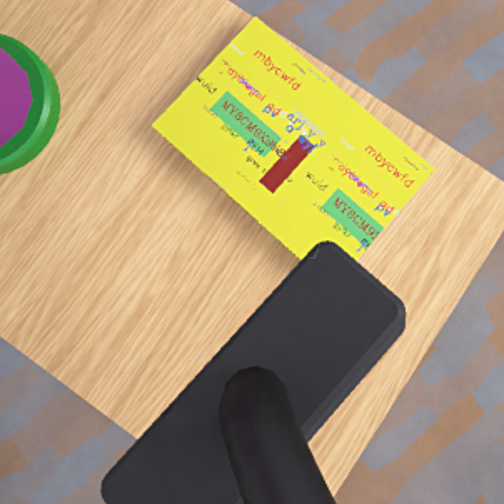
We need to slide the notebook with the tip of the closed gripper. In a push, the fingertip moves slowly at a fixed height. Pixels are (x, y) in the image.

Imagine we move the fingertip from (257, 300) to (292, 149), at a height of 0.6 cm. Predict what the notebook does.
It slides along with almost no turn.
